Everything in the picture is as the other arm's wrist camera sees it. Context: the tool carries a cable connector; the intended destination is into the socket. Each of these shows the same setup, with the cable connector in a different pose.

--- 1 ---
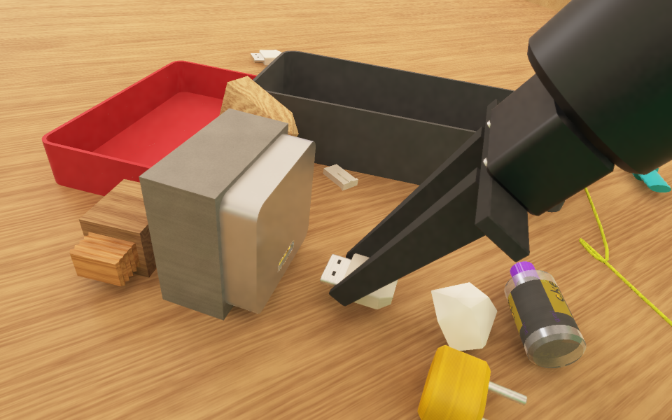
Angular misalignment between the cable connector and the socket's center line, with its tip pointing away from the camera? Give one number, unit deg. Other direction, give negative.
0.0
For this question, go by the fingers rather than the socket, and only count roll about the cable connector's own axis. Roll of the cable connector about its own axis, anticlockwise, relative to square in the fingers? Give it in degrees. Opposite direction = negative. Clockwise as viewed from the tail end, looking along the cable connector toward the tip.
0.0
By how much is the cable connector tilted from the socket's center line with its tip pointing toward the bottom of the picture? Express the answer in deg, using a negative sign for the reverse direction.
0.0
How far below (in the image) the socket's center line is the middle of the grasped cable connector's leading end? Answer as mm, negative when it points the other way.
0.0
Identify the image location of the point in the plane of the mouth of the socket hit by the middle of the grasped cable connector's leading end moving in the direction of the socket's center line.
(286, 255)
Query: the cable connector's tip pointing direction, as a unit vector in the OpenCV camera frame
[-0.95, -0.27, 0.18]
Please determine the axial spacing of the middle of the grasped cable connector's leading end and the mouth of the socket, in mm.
23.5

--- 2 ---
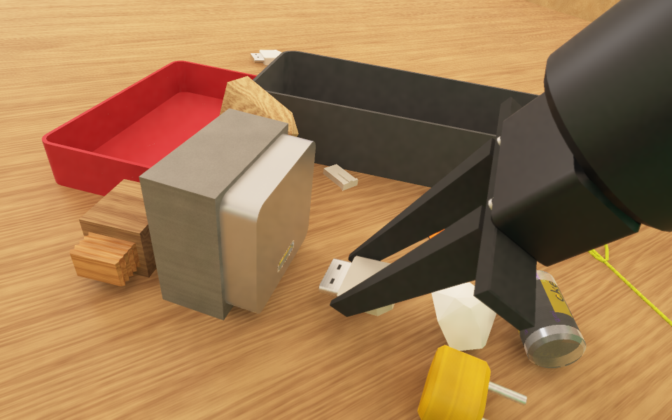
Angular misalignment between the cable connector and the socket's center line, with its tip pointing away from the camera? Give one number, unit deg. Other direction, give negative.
12.0
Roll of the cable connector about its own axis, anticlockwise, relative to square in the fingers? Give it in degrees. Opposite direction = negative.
-0.4
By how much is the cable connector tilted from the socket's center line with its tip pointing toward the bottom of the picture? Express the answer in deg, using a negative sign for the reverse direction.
3.2
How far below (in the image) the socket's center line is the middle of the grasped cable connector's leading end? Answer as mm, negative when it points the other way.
3.3
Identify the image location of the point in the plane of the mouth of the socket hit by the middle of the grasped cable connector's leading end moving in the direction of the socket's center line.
(281, 260)
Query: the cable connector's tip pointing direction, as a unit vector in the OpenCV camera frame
[-0.91, -0.17, 0.37]
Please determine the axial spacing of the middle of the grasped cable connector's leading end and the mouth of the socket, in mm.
25.9
